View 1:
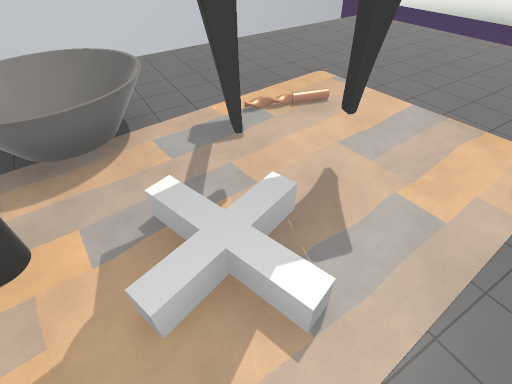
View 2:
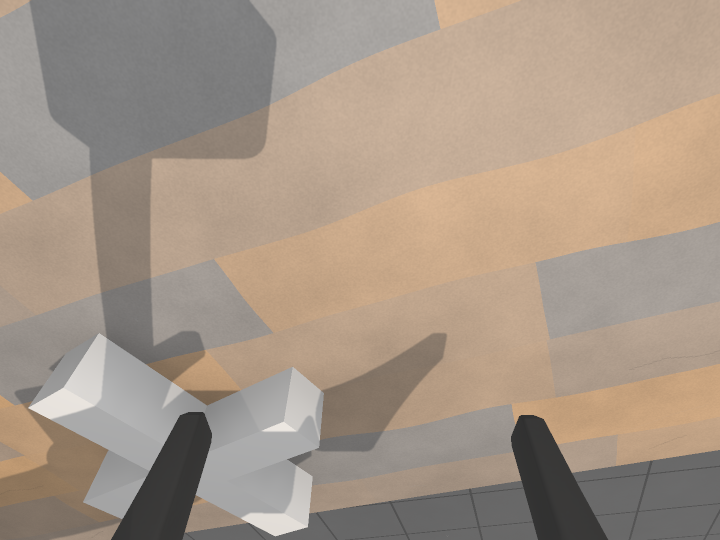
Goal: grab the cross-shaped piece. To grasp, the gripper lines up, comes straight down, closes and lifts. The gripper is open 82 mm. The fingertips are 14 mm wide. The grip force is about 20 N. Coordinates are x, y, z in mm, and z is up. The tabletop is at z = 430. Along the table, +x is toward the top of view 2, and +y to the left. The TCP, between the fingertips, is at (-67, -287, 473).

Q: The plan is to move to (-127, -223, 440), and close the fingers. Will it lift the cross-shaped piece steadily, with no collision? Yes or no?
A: Yes

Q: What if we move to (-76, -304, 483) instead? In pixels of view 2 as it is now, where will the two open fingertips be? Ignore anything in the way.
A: (272, 478) and (583, 482)

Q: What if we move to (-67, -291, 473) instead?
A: (225, 424) and (531, 427)

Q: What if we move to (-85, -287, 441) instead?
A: (245, 369) and (478, 372)
